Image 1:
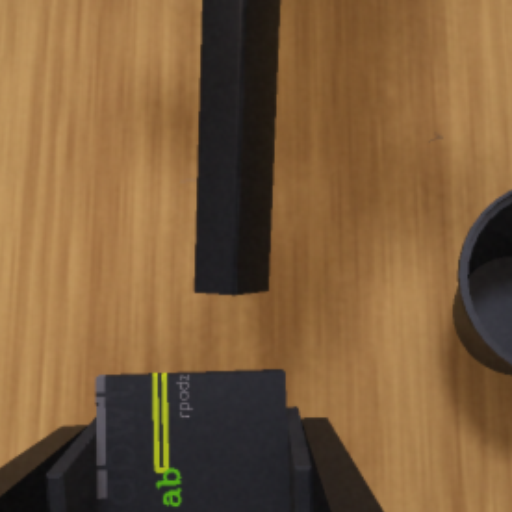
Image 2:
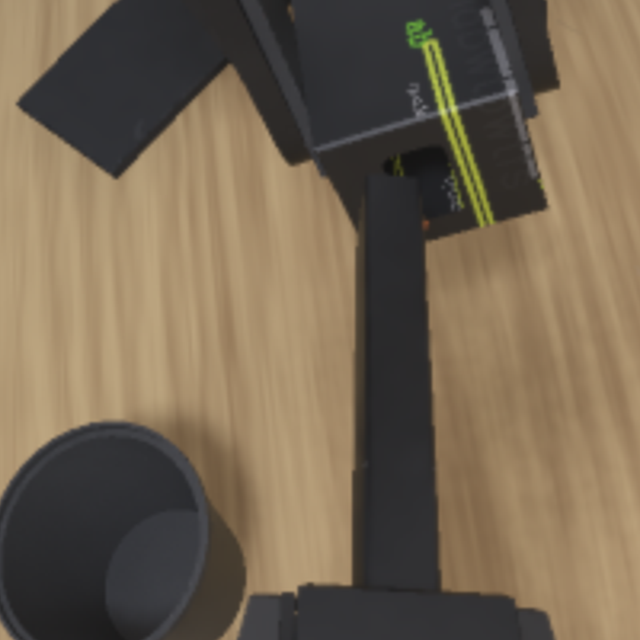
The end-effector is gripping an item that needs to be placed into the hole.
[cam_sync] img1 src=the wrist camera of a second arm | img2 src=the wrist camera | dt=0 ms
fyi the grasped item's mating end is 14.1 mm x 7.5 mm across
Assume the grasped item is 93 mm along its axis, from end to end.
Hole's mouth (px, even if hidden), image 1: [210, 374]
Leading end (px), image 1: [232, 291]
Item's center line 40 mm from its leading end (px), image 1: [241, 37]
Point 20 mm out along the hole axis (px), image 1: [207, 262]
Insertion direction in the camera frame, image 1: [0.03, 1.00, -0.08]
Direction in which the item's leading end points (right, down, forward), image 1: [-0.04, 0.99, 0.13]
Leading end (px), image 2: [387, 216]
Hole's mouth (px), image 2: [424, 185]
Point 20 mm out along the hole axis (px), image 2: [447, 289]
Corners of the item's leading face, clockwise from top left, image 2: [365, 173], [422, 178], [408, 257], [355, 253]
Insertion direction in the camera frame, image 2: [-0.12, -0.90, 0.41]
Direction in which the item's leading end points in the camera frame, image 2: [0.01, -0.82, 0.57]
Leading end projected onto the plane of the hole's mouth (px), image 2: [374, 149]
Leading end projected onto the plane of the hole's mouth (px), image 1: [235, 371]

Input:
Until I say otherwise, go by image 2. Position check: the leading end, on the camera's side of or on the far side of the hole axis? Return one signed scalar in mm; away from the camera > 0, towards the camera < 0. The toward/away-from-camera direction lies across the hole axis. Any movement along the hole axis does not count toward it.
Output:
-9.8

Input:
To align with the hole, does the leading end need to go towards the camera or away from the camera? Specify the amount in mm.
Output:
Away, 9.8 mm

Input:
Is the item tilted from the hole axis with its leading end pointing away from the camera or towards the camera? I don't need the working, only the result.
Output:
Away

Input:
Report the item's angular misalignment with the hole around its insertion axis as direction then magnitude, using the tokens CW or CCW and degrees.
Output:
CW 24

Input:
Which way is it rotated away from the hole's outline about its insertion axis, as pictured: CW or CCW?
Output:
CW

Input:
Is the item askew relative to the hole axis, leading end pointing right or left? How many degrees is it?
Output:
Right, 6°

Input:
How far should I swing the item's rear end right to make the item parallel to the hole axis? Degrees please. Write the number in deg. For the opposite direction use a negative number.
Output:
+6

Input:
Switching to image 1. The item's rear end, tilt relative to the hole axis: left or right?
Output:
Right
